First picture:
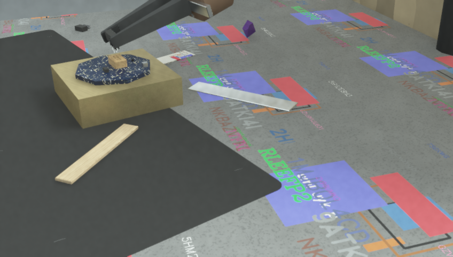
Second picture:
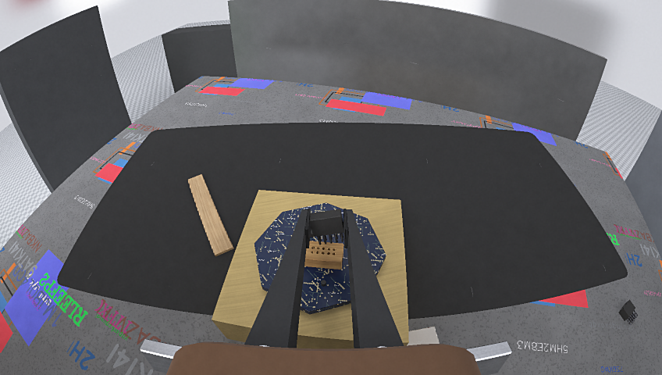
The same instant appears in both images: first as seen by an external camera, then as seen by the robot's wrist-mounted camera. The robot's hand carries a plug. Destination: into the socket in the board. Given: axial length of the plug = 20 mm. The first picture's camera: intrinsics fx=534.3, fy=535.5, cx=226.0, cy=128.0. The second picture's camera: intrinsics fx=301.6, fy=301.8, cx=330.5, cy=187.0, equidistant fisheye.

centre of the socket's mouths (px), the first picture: (117, 57)
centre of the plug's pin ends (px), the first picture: (114, 47)
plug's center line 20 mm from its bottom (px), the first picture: (111, 33)
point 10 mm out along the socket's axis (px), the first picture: (116, 49)
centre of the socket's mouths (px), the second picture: (323, 250)
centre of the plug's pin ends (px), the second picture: (331, 241)
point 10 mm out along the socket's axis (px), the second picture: (323, 241)
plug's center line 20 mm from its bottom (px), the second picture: (325, 214)
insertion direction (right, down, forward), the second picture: [0.00, 0.74, 0.67]
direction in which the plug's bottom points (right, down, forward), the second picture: [0.19, 0.86, 0.47]
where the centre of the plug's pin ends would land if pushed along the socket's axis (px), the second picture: (331, 252)
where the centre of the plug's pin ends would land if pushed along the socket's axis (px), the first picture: (116, 56)

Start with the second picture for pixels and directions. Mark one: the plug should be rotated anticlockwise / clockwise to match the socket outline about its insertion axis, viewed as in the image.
clockwise

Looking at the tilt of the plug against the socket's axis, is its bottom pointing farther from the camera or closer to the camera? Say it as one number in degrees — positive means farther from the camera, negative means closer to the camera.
-14

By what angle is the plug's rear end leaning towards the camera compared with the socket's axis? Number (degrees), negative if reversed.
-14

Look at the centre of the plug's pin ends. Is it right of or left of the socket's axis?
right

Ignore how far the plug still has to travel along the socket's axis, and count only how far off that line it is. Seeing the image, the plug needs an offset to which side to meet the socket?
The left

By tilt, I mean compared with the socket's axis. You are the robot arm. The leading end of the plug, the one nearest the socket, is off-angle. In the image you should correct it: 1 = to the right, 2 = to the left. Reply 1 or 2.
2

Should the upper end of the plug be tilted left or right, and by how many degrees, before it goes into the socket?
Right, 10 degrees

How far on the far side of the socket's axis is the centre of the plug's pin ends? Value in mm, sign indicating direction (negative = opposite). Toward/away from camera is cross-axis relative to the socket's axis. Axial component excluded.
-1.1

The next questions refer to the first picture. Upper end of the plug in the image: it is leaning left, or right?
left

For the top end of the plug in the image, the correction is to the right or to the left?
right
